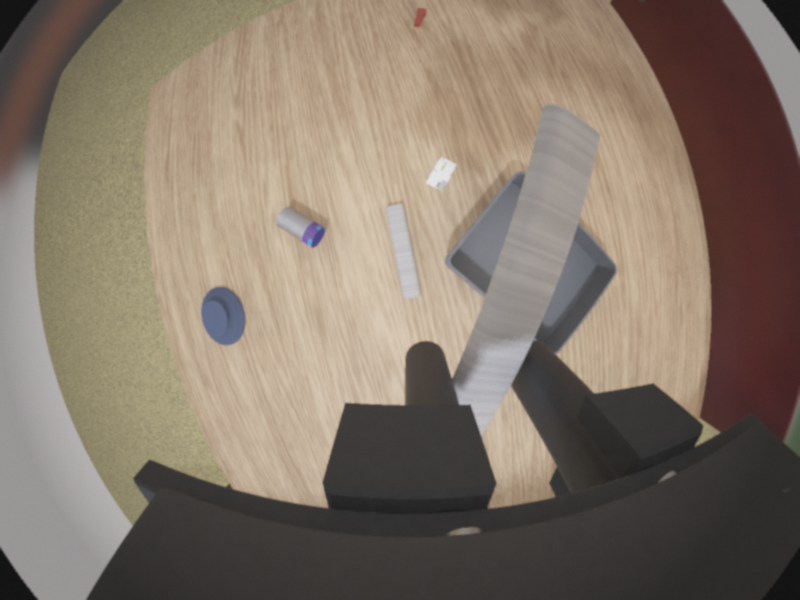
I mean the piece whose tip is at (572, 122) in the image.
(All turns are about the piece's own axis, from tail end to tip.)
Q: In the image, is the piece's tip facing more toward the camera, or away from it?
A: Away
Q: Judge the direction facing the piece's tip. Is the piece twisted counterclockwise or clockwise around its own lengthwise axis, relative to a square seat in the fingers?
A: Counterclockwise
